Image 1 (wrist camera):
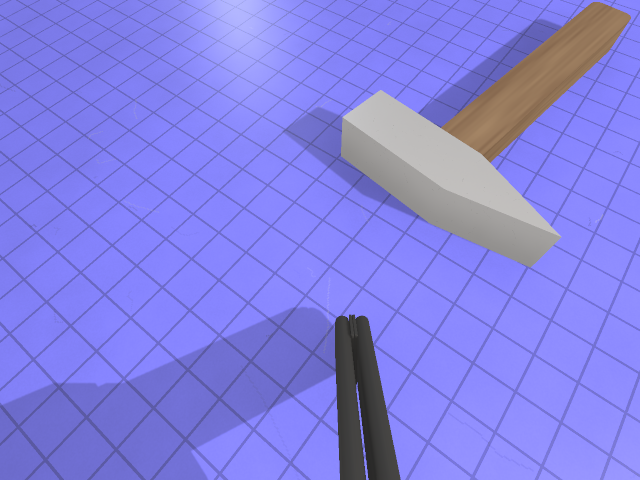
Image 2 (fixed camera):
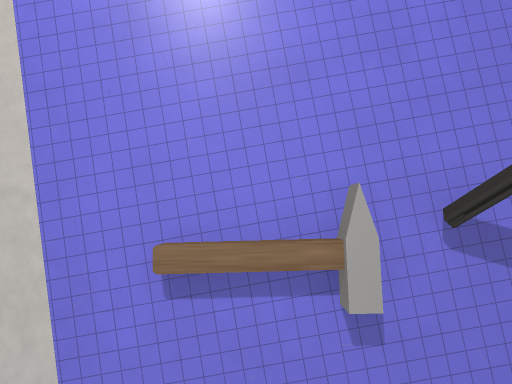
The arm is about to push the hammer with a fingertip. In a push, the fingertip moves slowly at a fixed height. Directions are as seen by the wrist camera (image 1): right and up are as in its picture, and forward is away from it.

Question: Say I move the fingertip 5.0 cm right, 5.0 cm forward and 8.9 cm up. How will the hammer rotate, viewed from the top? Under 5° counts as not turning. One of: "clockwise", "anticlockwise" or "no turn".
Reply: no turn
